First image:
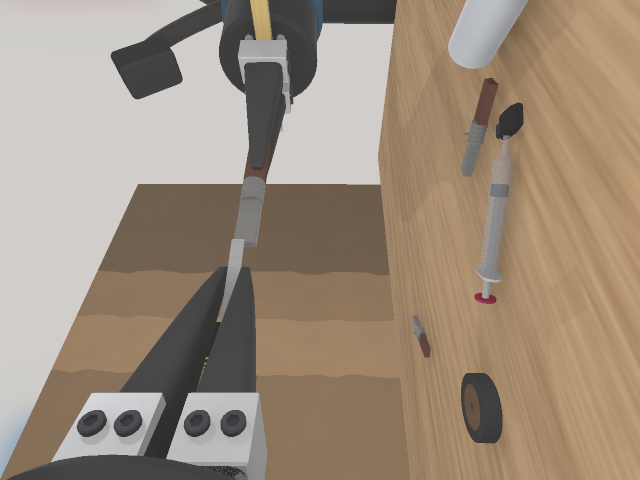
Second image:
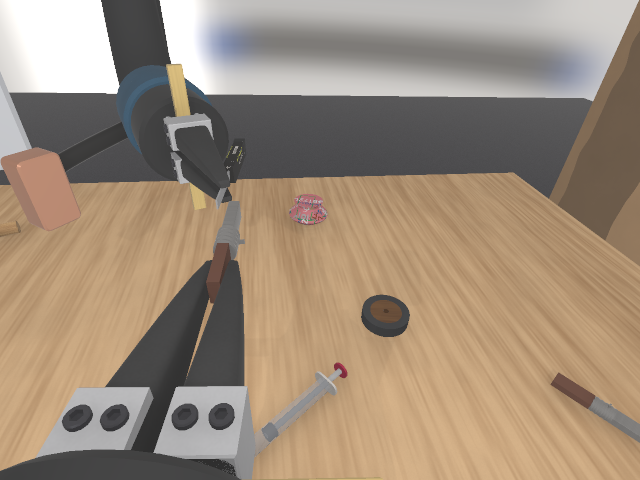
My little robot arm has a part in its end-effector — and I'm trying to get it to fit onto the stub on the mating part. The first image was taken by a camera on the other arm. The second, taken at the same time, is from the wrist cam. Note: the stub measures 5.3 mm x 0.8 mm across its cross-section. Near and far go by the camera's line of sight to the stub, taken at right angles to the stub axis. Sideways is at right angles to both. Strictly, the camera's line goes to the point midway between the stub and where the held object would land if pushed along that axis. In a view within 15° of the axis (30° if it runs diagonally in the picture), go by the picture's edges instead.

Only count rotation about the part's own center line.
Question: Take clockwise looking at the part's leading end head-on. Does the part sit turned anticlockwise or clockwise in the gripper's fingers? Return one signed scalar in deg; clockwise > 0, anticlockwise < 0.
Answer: 0
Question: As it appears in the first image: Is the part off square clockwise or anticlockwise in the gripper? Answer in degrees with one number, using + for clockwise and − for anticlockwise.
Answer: 0
